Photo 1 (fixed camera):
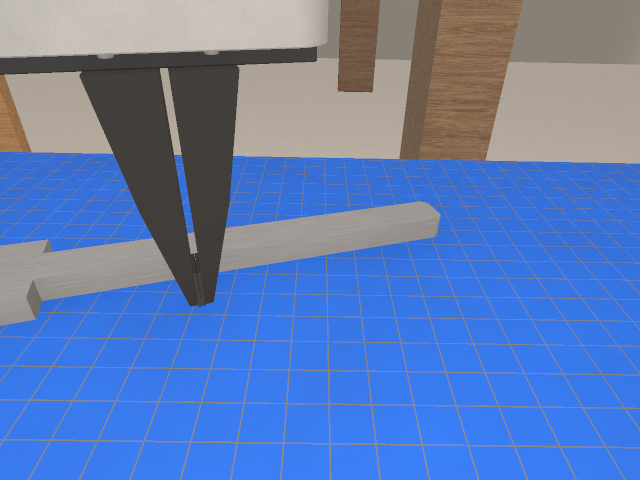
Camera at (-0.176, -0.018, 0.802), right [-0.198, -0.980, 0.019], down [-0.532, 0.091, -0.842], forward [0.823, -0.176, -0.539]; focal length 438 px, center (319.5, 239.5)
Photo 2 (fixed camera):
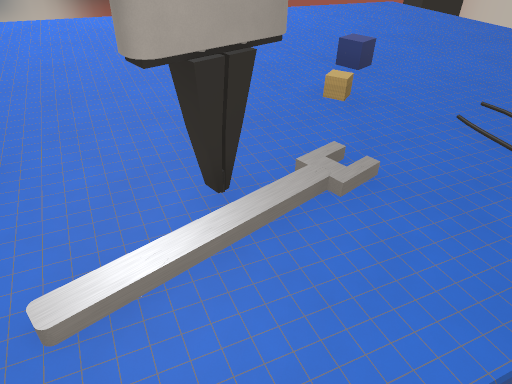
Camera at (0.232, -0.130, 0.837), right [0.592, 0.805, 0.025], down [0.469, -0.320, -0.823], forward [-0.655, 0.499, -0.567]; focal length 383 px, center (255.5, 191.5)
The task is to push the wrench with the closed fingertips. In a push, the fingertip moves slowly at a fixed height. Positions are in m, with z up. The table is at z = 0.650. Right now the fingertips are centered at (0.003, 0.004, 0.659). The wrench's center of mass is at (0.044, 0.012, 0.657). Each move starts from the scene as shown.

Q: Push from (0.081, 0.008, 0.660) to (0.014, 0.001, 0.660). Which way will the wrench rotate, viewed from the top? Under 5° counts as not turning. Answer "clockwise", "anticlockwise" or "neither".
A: clockwise

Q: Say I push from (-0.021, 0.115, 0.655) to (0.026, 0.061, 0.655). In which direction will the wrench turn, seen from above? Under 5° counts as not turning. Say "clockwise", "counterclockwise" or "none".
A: none

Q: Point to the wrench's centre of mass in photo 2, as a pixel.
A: (253, 211)

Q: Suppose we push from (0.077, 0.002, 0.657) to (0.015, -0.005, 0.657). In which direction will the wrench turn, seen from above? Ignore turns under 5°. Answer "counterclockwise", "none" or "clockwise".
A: clockwise

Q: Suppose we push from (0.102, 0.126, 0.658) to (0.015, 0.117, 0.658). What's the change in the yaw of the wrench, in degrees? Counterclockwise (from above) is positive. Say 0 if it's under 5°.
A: 17

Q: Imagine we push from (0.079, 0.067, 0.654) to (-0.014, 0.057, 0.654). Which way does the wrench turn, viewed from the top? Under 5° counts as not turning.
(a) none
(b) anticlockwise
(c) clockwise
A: b

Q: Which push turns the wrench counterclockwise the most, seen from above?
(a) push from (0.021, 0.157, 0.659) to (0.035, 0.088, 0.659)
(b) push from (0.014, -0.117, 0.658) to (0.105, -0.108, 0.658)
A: (b)

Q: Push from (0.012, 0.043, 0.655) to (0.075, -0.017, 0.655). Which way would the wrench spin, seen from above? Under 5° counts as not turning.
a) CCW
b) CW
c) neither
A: c

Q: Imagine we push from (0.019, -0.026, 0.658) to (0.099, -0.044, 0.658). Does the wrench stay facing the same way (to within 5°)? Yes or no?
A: No

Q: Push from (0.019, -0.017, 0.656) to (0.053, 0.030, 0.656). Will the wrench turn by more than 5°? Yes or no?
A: No
